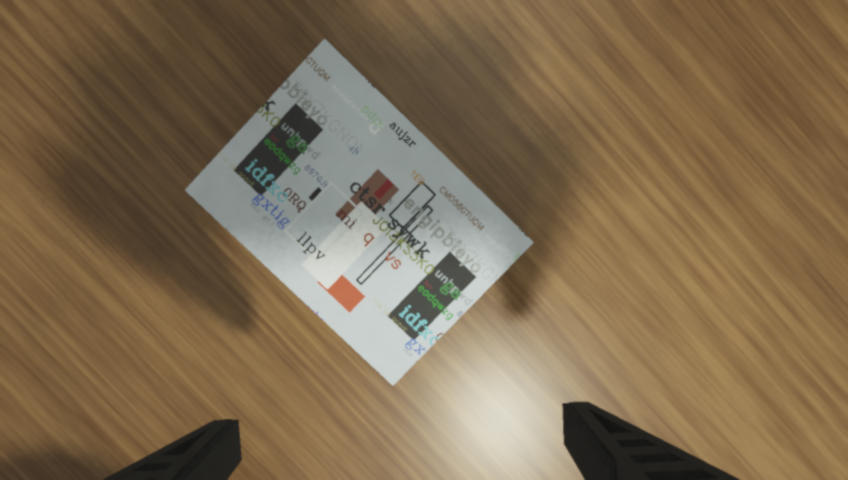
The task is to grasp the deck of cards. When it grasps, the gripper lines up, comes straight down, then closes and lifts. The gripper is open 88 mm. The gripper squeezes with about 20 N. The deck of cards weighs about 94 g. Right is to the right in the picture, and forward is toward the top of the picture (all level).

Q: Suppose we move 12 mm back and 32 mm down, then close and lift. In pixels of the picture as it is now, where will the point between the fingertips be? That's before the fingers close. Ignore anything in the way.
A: [405, 422]

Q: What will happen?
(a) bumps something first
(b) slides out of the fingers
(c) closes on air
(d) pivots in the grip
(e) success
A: c

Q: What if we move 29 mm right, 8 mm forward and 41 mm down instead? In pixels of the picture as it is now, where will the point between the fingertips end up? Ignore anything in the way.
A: [487, 356]

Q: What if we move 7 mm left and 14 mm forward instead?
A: [374, 381]
